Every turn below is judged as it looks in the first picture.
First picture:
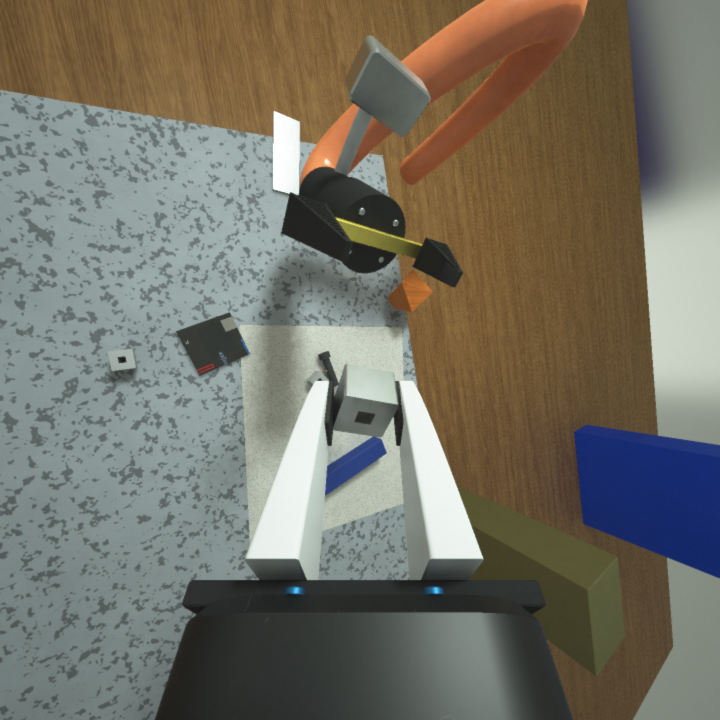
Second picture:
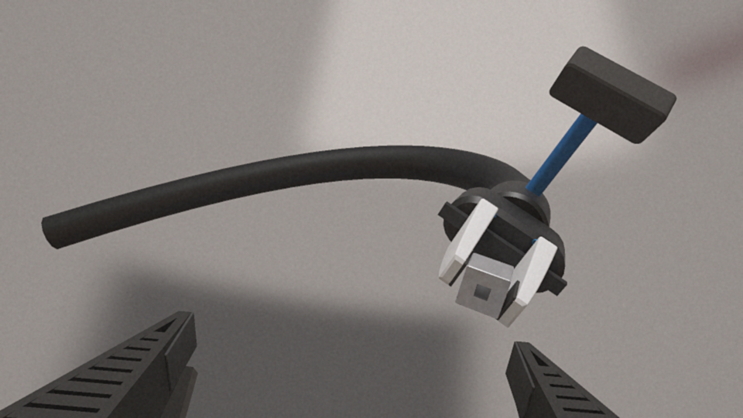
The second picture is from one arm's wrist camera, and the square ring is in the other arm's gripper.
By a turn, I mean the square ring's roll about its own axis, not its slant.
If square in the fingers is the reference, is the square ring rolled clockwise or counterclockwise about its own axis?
Clockwise

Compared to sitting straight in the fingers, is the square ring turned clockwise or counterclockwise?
Clockwise
